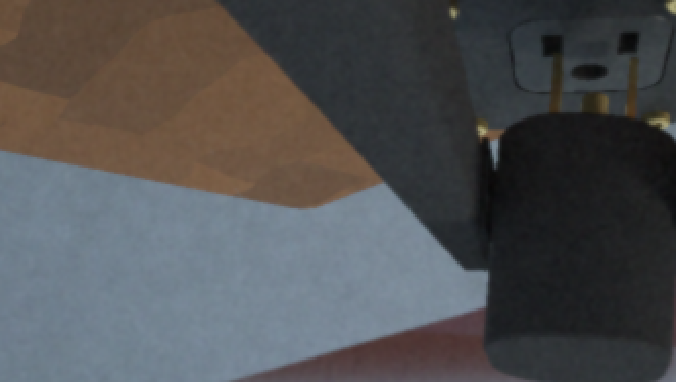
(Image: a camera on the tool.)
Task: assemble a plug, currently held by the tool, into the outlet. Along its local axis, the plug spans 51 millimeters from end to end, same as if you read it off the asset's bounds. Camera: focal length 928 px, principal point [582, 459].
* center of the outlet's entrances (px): [589, 58]
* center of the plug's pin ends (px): [595, 79]
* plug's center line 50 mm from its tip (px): [577, 360]
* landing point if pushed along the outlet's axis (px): [594, 60]
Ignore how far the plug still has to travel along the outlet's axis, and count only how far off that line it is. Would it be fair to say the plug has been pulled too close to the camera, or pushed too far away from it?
pushed
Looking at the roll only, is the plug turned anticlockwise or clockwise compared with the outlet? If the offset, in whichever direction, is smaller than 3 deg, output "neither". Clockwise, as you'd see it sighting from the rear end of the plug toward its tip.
neither
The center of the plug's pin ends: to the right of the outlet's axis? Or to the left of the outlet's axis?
right
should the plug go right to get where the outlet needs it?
no
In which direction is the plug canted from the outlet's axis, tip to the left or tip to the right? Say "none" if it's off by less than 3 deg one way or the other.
right
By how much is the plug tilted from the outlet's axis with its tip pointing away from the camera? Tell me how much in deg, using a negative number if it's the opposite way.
+6.4
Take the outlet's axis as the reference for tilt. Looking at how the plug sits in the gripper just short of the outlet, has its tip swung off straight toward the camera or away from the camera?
Its tip has swung 6.4° away from the camera.
